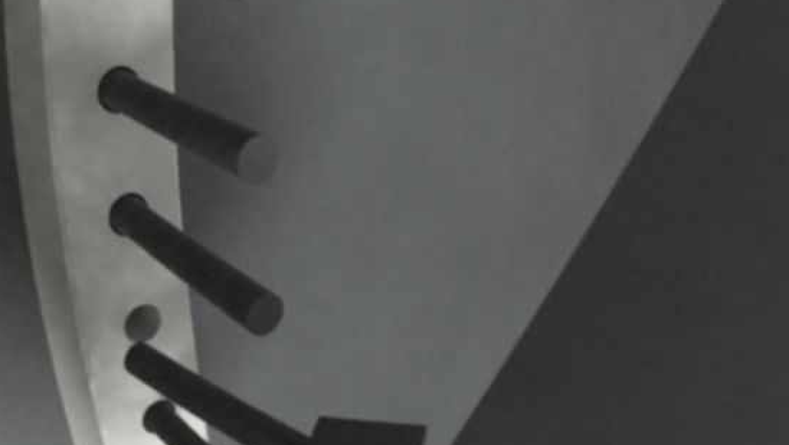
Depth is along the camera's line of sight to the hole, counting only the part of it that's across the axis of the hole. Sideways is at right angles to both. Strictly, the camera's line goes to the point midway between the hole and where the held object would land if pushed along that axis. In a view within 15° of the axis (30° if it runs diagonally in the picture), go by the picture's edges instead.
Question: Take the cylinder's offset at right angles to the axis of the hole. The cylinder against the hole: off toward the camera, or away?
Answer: toward the camera
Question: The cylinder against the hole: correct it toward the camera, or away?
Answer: away
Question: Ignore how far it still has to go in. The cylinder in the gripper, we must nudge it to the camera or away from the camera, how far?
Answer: Away from the camera, 2.8 mm.
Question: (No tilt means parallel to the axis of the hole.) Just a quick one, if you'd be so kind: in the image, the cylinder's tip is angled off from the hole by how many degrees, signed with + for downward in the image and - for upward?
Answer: +9°
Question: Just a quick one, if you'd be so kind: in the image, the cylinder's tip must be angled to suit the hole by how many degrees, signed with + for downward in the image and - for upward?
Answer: -9°
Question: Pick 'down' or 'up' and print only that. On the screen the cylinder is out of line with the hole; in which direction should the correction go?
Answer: up
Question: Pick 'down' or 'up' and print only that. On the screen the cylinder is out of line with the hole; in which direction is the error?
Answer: down
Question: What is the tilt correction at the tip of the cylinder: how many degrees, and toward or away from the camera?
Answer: 6° away from the camera
